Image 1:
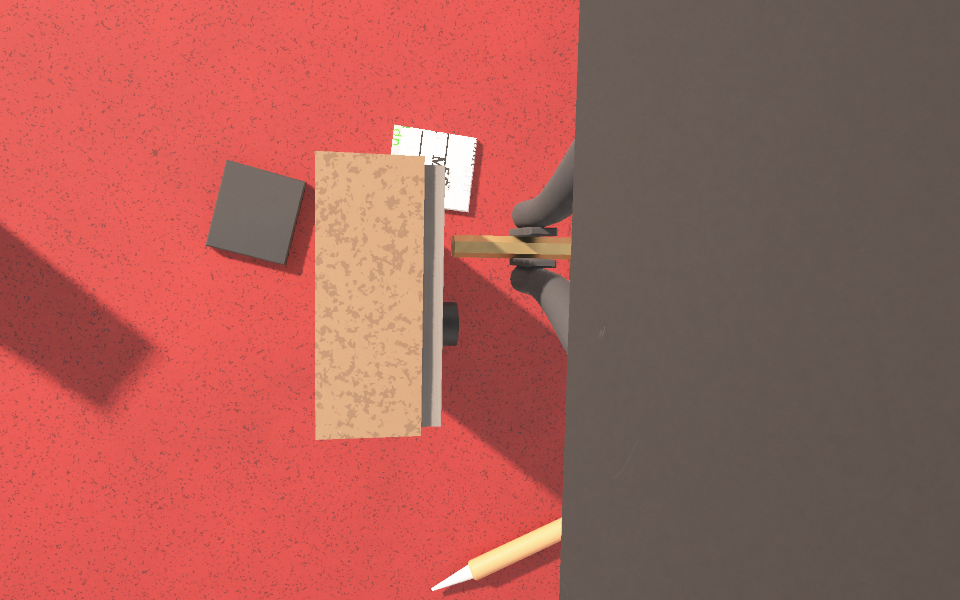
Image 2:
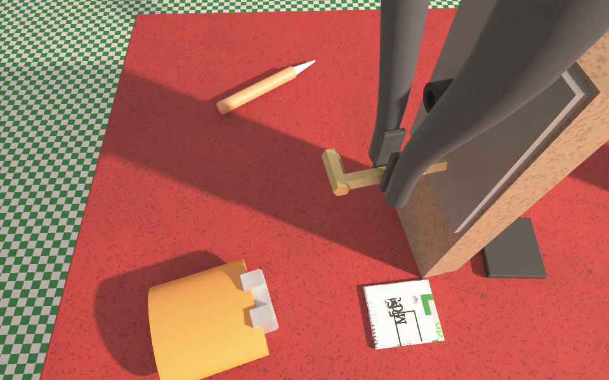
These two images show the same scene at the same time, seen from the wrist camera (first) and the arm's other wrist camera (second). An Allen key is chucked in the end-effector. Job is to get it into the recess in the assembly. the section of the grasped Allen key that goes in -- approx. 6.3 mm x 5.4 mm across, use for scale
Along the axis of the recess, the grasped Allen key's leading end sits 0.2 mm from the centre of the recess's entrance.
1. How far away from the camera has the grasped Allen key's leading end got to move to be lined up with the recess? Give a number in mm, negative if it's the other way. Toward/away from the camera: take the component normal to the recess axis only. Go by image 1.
-8.7

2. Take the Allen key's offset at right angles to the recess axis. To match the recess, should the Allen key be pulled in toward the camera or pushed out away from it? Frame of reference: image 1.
Pulled in

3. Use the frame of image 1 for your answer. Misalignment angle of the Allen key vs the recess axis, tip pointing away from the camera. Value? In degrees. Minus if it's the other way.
0.0

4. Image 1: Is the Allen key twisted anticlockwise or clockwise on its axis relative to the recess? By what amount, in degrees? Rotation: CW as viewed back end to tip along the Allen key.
4.3° anticlockwise
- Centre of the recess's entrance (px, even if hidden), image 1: [455, 323]
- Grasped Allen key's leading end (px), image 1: [452, 246]
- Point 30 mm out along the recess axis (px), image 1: [563, 323]
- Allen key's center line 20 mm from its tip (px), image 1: [521, 247]
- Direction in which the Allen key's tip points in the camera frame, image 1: [-0.98, 0.00, -0.19]
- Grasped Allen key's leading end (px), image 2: [443, 162]
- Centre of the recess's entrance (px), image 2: [430, 99]
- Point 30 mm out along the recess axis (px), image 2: [348, 114]
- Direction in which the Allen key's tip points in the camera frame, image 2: [0.98, -0.19, 0.11]
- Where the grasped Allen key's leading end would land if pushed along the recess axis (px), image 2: [444, 162]
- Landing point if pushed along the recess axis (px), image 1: [451, 246]
